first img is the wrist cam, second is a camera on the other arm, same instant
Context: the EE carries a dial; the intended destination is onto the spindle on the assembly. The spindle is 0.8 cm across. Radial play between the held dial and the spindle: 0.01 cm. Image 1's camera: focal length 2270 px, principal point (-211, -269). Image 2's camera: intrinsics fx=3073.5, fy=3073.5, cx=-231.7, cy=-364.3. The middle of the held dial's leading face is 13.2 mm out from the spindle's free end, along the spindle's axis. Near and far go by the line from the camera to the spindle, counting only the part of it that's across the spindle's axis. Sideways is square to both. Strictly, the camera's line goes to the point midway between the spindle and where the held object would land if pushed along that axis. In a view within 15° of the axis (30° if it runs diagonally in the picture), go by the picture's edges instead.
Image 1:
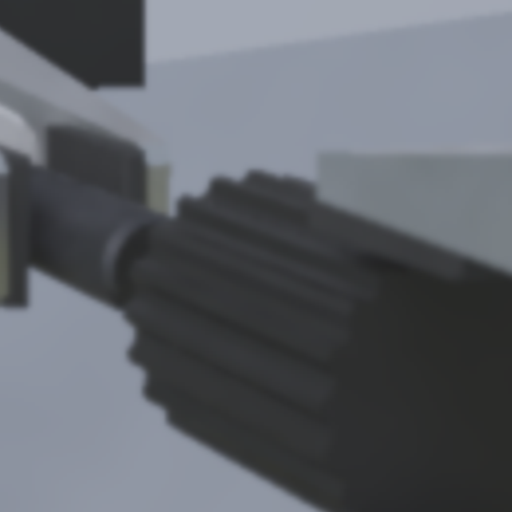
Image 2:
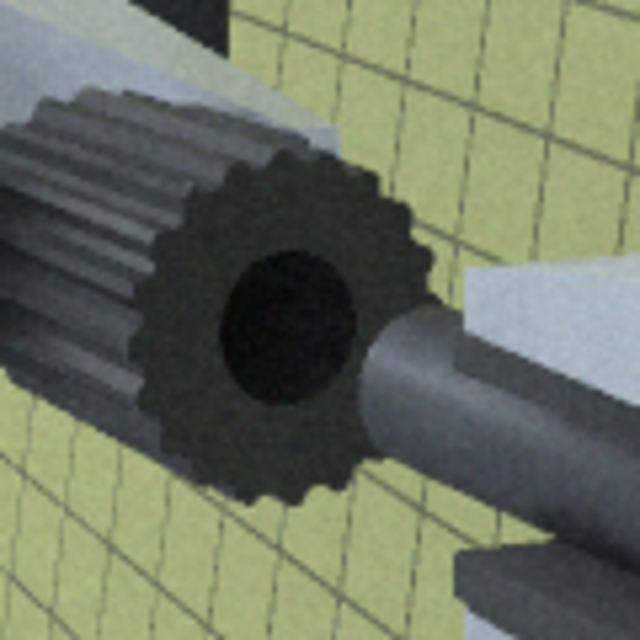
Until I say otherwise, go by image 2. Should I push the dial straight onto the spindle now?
Yes. It's lined up and straight, so push it straight on.

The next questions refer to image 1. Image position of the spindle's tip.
(154, 268)

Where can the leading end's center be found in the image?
(247, 309)

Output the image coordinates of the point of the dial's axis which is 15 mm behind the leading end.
(373, 364)

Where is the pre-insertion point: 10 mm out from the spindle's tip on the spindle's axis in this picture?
(223, 298)

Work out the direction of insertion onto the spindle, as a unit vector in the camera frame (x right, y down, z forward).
[-0.33, 0.01, 0.94]

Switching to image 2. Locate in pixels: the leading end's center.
(288, 327)

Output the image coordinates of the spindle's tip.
(423, 384)

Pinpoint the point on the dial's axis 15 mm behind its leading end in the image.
(159, 272)

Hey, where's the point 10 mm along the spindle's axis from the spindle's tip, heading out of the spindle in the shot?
(319, 340)

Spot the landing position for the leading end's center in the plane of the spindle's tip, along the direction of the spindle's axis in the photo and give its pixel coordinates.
(423, 384)

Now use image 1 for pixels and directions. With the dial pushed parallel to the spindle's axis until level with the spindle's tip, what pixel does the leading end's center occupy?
(154, 268)
